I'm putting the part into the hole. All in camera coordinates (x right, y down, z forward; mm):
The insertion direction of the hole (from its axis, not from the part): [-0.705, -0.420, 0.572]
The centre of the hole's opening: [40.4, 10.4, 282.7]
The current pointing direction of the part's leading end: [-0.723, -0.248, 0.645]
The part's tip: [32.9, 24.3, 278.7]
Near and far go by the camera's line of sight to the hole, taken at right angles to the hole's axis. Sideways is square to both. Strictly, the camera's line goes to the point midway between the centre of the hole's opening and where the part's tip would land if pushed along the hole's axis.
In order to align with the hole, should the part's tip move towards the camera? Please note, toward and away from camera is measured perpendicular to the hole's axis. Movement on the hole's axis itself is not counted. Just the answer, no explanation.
No
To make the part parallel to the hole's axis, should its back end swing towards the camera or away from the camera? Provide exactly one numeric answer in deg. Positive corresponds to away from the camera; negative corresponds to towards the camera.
6
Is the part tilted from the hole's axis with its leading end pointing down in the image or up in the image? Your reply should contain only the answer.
Down
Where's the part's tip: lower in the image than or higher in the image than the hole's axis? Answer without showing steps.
Lower
